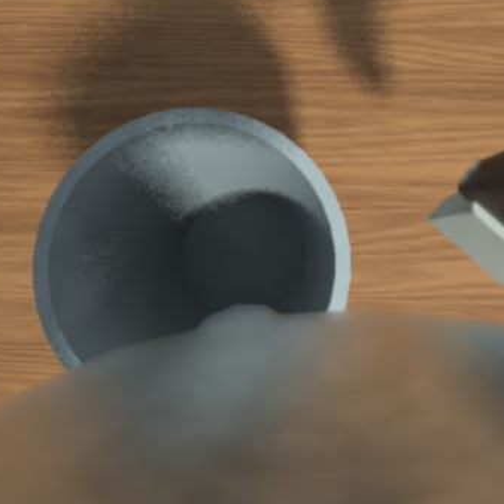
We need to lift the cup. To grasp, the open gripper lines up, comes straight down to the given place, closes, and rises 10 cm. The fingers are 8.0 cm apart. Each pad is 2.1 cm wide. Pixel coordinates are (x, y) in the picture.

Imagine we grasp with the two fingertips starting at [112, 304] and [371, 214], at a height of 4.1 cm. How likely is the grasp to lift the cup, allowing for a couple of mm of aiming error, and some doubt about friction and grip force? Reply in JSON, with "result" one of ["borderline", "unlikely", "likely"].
{"result": "borderline"}
